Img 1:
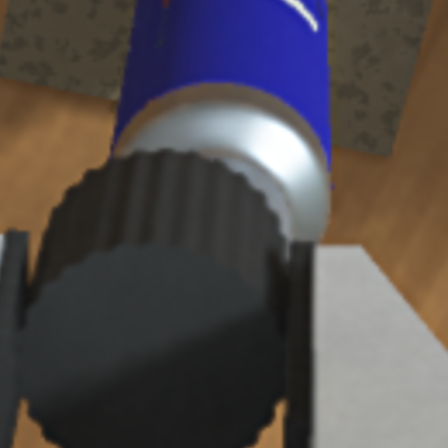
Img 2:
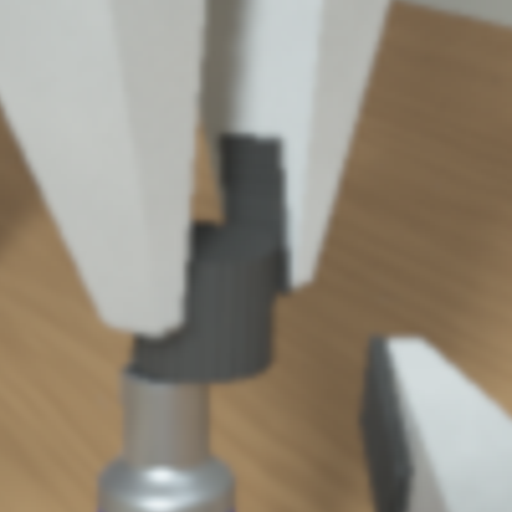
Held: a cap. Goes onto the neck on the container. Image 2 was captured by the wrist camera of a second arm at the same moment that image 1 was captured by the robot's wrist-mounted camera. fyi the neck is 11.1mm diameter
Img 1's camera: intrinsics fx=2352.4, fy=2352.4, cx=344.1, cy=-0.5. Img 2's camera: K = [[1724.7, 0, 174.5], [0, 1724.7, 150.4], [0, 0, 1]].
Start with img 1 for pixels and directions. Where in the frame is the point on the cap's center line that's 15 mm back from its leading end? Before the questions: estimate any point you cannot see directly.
(151, 363)
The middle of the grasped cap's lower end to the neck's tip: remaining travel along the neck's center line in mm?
1 mm
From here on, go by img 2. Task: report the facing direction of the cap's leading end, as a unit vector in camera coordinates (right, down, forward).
[-0.03, 0.97, 0.25]
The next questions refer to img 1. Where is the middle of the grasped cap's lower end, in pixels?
(165, 262)
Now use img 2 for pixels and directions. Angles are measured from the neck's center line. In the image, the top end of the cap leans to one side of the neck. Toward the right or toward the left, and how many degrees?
Toward the right, 1.8°
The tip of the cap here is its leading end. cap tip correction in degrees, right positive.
1.8
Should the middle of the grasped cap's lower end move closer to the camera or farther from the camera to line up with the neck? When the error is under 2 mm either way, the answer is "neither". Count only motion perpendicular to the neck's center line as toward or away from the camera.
neither
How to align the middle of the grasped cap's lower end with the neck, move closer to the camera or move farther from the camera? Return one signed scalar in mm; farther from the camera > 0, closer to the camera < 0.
0
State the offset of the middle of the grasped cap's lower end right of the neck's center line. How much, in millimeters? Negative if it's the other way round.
5
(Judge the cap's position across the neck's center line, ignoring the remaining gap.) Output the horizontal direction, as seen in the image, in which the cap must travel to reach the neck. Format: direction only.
left
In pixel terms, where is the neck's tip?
(165, 368)
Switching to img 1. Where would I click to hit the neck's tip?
(211, 295)
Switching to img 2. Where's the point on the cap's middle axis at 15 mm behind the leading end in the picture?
(205, 244)
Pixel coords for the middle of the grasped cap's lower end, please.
(202, 358)
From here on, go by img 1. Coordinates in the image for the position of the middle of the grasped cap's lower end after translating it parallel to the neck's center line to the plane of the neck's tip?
(166, 254)
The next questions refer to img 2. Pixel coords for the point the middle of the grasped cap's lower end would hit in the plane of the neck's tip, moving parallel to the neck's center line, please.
(202, 368)
